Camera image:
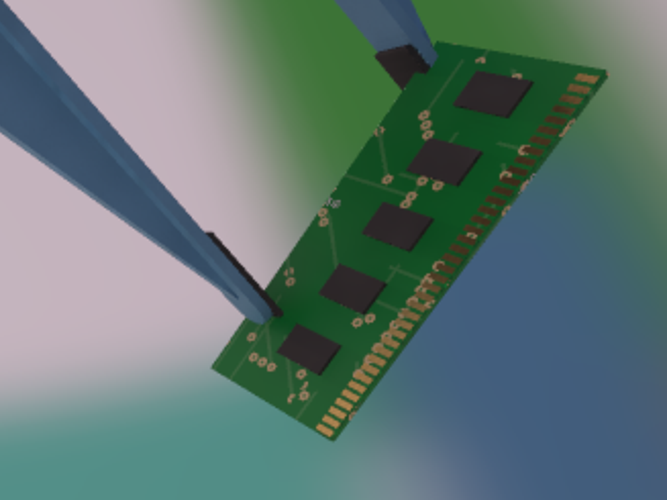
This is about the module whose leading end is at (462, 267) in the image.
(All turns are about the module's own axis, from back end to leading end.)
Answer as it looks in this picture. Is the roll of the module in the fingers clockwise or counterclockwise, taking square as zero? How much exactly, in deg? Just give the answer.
Counterclockwise, 19 deg
